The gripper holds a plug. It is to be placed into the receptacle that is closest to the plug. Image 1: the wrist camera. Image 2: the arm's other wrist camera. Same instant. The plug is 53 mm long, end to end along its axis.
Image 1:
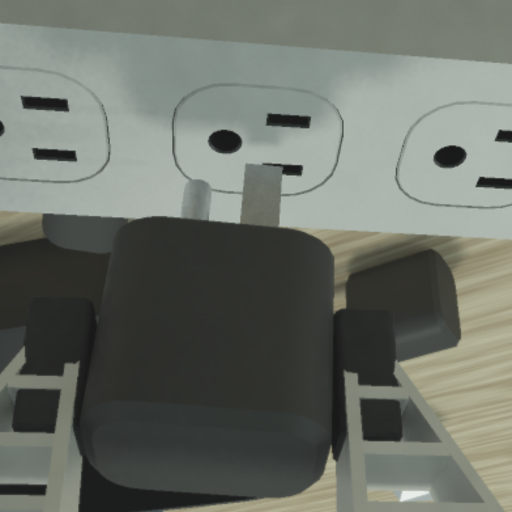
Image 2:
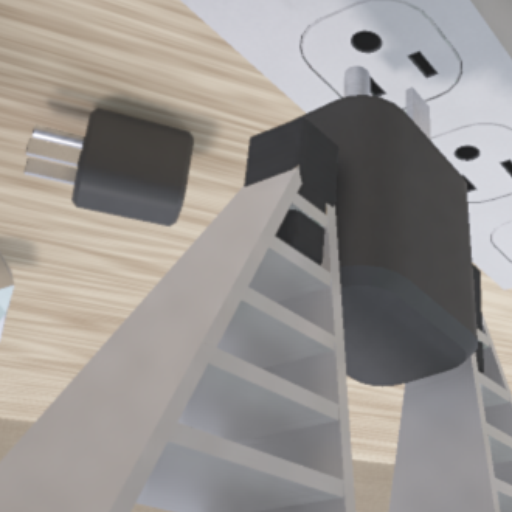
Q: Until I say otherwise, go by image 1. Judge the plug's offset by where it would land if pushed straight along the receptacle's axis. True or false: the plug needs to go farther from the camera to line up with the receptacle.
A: True
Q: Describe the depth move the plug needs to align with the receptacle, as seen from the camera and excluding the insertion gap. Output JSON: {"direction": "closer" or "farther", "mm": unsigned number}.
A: {"direction": "farther", "mm": 1.7}
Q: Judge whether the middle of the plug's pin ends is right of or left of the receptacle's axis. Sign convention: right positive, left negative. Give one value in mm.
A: -4.4
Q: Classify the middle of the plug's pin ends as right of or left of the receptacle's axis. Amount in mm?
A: left, 4.4 mm
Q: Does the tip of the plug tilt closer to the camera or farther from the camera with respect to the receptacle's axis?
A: farther
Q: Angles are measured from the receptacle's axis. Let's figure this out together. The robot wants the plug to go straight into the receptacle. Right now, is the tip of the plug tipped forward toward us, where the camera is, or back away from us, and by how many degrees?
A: Back away from us, 4 degrees.
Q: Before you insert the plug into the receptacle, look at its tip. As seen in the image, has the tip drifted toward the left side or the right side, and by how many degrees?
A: The right side, 3 degrees
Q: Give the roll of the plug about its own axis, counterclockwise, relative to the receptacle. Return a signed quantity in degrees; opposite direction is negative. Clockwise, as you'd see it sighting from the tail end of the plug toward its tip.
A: 0
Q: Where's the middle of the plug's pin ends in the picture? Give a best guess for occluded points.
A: (232, 190)
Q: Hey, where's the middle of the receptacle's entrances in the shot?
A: (257, 144)
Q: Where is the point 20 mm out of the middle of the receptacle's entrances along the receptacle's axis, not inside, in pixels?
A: (256, 232)
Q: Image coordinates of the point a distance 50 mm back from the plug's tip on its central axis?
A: (207, 441)
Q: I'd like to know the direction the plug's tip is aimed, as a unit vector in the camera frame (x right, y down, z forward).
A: [0.02, -0.85, 0.53]
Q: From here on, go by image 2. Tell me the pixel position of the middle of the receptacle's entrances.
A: (382, 60)
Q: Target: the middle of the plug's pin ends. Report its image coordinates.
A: (375, 93)
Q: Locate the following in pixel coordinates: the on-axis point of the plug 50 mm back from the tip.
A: (373, 322)
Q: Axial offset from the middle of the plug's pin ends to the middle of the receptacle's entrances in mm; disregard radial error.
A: 12.3 mm
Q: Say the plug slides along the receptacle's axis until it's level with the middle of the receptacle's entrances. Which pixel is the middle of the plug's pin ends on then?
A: (376, 44)
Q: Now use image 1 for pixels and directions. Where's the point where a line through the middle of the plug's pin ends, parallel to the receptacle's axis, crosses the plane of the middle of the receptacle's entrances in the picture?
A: (233, 136)
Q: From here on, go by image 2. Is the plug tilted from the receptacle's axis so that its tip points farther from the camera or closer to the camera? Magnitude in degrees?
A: farther, 5°
